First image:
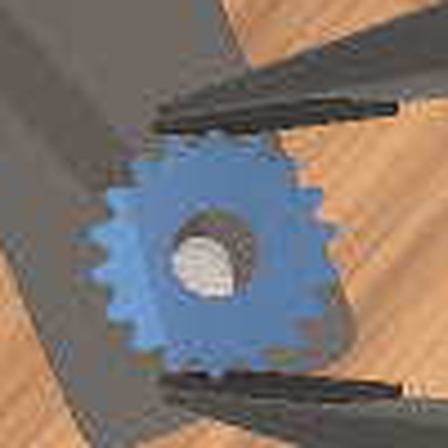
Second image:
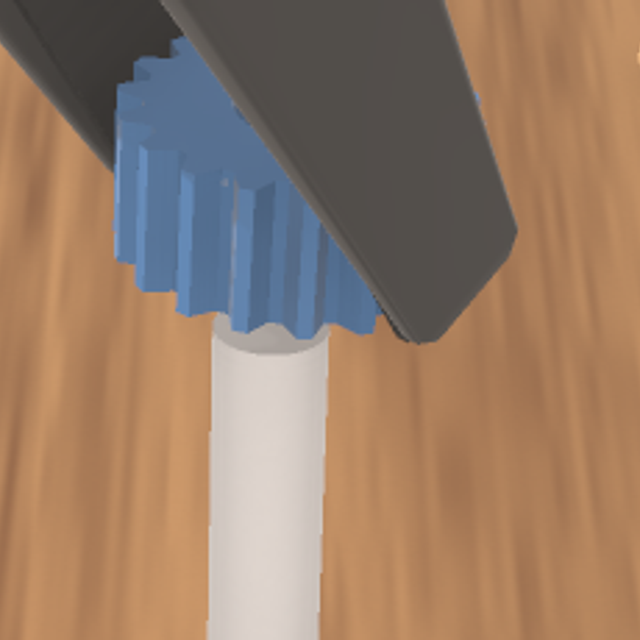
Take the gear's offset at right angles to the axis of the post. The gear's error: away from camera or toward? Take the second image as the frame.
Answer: Toward the camera.

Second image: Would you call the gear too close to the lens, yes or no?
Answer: Yes

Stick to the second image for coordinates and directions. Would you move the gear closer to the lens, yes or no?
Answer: No

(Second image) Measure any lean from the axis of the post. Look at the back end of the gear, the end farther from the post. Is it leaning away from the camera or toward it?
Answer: Toward it

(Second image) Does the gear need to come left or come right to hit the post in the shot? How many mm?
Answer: Left, 1.5 mm
